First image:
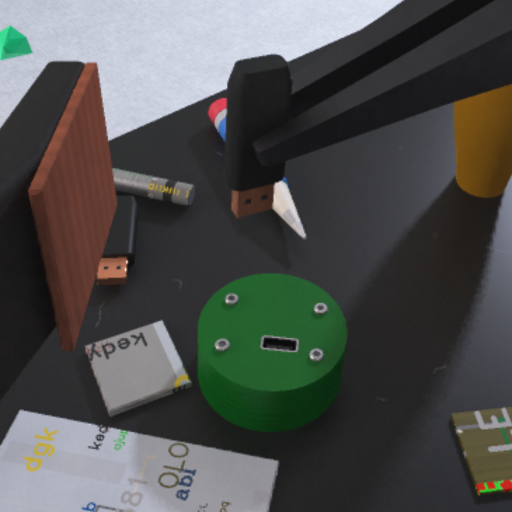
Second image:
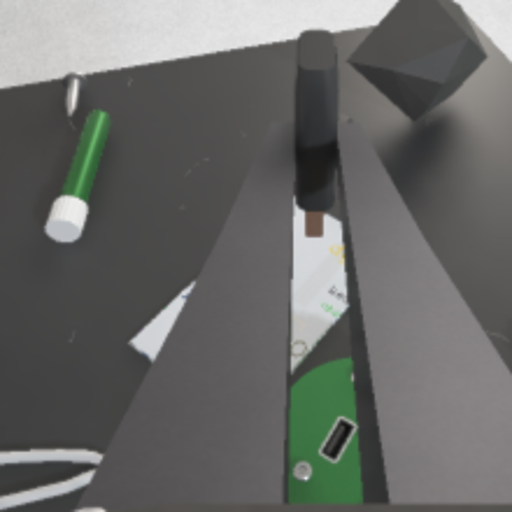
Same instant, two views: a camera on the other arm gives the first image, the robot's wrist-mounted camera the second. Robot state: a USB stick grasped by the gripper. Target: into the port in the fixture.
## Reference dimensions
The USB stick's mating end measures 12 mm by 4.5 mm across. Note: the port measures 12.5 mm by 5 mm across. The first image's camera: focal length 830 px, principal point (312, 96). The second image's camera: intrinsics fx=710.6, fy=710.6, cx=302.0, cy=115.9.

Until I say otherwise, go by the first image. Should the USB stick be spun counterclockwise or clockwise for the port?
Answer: Clockwise
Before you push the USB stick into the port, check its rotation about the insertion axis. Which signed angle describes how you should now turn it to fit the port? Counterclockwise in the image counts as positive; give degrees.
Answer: -32°
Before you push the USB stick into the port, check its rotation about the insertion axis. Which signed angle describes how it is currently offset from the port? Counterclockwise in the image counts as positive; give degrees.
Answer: +32°
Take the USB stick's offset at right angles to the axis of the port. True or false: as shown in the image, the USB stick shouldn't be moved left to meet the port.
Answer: True
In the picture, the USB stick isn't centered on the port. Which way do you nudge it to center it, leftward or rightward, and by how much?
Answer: Rightward, 11.8 mm
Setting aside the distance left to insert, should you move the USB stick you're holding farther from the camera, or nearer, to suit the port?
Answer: Farther
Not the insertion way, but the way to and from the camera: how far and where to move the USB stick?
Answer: 15.4 mm farther from the camera
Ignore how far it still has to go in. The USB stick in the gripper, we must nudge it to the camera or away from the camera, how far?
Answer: Away from the camera, 15.4 mm.
